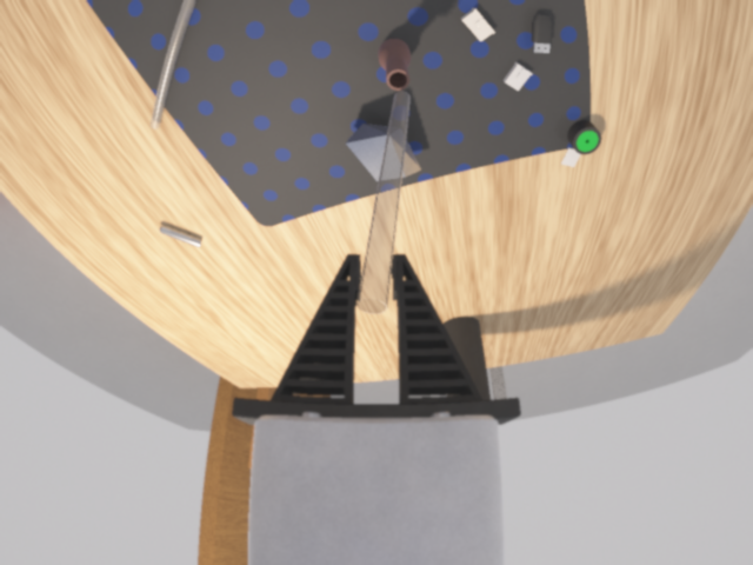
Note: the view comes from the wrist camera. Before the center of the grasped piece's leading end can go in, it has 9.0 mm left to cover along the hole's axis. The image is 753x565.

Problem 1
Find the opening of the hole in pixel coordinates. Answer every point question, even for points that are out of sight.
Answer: [398, 80]

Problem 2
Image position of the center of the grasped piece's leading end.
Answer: [402, 97]

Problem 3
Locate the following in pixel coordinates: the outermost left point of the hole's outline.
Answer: [389, 81]

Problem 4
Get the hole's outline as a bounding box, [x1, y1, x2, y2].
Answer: [389, 72, 407, 88]

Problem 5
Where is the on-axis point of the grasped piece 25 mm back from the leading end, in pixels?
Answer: [399, 115]

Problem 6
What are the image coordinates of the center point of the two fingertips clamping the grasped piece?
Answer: [376, 259]

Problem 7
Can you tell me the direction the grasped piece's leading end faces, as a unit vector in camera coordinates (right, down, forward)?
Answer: [0.12, -0.82, 0.56]

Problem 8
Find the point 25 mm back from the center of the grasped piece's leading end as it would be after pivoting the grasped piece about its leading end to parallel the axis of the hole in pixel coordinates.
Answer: [404, 114]

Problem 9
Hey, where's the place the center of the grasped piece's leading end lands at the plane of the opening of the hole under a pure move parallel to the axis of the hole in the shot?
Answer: [401, 92]

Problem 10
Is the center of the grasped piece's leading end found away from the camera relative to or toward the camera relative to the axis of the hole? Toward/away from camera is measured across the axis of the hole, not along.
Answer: Away

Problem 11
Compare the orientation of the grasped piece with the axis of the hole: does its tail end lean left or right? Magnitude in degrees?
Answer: Left, 7°

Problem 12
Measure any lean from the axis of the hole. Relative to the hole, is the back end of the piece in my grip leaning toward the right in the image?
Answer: No
